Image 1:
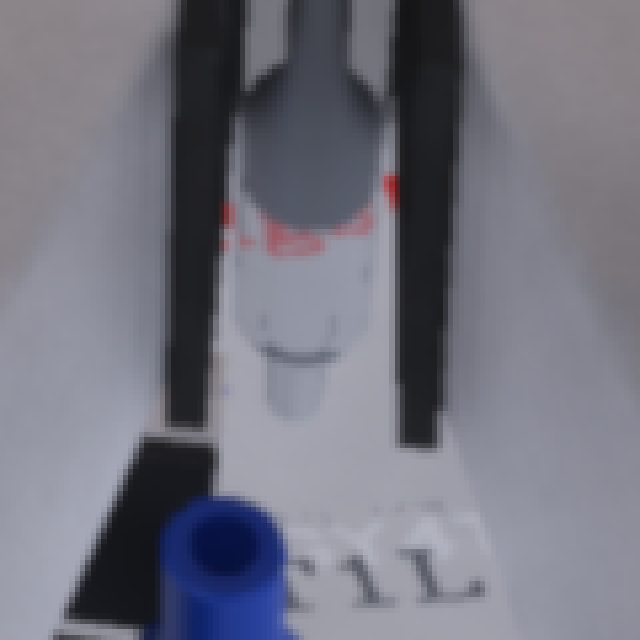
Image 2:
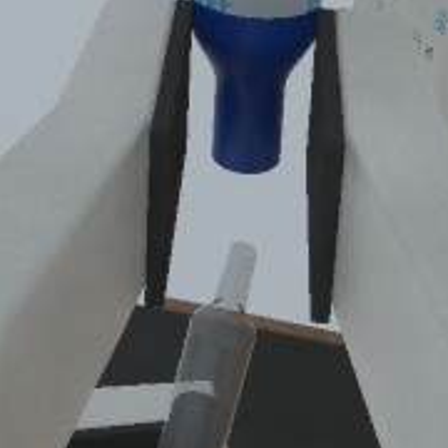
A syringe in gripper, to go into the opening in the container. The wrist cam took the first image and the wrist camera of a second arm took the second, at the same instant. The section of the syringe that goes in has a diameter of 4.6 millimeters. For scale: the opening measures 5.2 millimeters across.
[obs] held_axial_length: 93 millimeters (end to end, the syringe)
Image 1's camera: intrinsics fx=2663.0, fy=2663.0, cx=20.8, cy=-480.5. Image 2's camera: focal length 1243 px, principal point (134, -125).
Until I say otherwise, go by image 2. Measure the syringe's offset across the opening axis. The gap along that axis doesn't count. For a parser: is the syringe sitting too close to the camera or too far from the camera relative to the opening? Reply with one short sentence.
It is too far from the camera.
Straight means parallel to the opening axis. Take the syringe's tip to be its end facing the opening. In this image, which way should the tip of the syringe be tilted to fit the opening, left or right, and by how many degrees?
Left, 10 degrees
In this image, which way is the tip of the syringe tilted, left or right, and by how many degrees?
Right, 10 degrees
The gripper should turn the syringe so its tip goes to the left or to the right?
So the tip goes to the left.
